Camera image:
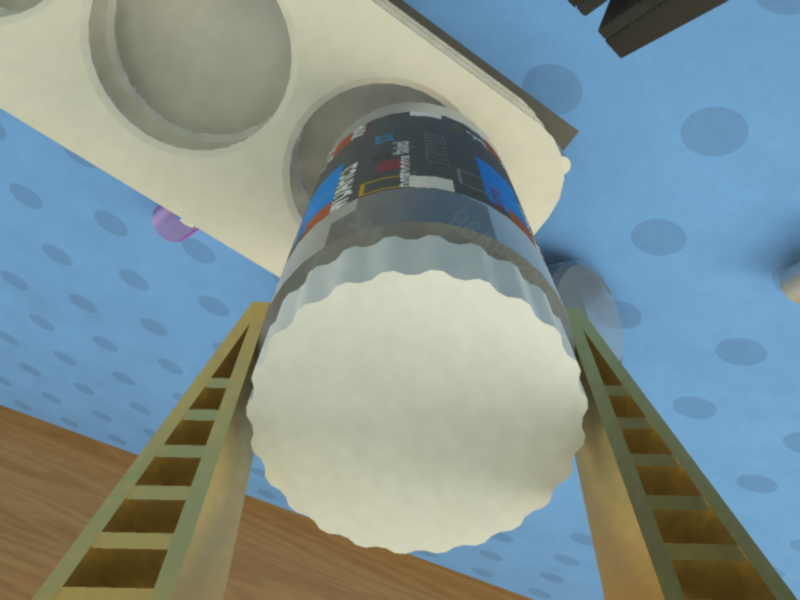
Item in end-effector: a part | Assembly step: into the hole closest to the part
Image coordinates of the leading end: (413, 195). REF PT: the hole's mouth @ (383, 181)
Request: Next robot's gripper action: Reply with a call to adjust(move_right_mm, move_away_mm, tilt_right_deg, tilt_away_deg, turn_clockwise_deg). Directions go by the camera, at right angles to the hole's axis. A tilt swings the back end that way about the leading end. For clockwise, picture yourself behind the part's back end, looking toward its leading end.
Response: adjust(-7.9, -2.5, 0, 0, 0)
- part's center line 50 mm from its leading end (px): (414, 273)
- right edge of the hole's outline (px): (477, 185)
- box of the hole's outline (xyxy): [289, 84, 478, 268]
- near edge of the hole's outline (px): (387, 84)
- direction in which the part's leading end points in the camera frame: [0.01, -0.43, 0.90]
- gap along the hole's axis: 3.3 mm
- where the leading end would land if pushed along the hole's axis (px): (413, 191)
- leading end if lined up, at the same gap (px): (383, 184)
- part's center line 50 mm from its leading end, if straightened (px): (414, 273)
